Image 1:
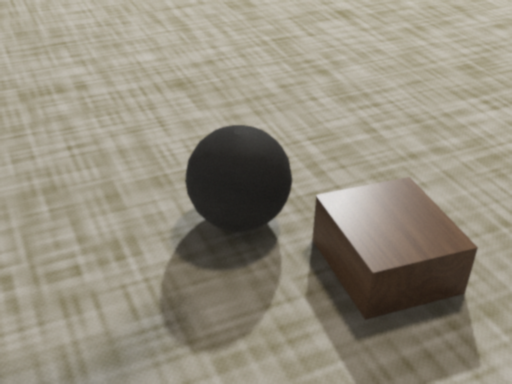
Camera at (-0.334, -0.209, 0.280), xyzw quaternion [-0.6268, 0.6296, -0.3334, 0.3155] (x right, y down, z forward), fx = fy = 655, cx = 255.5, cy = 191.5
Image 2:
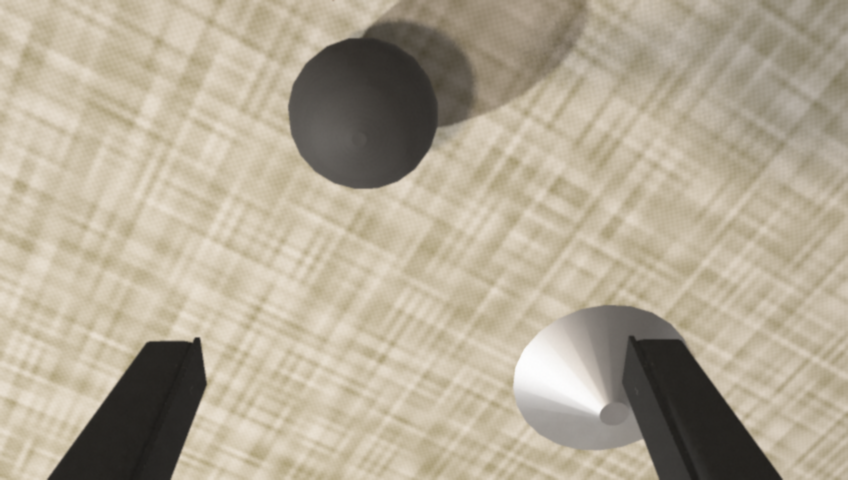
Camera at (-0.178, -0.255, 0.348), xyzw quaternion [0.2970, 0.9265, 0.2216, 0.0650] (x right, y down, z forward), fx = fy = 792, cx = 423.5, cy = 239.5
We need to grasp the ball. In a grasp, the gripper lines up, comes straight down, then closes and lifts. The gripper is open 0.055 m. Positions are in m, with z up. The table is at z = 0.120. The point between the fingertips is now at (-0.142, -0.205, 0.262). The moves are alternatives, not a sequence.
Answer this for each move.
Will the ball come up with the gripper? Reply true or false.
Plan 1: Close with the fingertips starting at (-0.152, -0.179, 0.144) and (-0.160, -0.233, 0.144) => false
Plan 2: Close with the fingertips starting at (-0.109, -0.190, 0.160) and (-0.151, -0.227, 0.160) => false
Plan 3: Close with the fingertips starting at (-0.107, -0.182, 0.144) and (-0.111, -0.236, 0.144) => false
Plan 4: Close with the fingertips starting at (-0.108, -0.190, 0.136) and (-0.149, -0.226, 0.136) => true
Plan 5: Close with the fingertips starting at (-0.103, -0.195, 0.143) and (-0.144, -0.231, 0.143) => true
